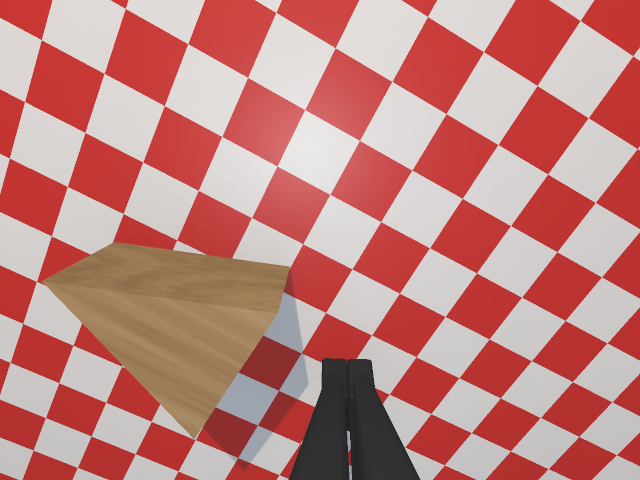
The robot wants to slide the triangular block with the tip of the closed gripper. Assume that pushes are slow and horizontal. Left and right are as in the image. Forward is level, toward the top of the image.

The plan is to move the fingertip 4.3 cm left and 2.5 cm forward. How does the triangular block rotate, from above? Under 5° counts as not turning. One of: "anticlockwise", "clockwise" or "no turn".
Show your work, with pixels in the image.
The push goes from [345, 376] to [234, 320].
In the image, it goes mostly left.
The center of mass is at [194, 318]. Projected to the push's height, it's at [204, 303].
The push's line passes through the center of mass.
Pushing left, through the center of mass, slides it with almost no turn.
Answer: no turn
